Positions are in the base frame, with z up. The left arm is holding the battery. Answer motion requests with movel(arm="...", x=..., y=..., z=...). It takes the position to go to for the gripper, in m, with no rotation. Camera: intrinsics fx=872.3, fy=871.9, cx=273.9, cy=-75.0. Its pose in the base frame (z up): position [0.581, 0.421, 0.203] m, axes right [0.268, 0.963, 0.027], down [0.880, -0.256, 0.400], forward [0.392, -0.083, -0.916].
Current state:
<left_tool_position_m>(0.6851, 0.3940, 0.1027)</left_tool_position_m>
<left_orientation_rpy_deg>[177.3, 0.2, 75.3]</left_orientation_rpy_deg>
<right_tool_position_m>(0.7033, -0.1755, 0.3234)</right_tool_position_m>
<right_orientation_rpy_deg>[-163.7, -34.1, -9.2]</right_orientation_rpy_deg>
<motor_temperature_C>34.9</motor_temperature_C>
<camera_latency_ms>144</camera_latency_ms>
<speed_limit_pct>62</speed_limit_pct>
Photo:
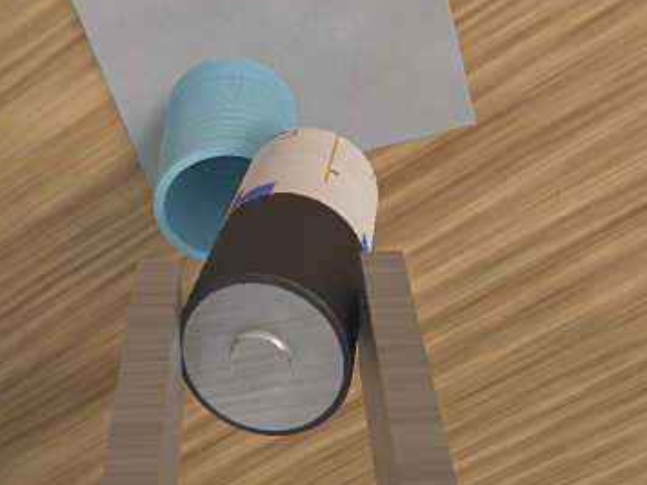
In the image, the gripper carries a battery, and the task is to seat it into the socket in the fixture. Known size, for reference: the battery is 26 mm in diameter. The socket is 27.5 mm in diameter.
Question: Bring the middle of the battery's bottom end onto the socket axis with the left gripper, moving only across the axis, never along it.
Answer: movel(arm="left", x=0.6942, y=0.3736, z=0.1027)
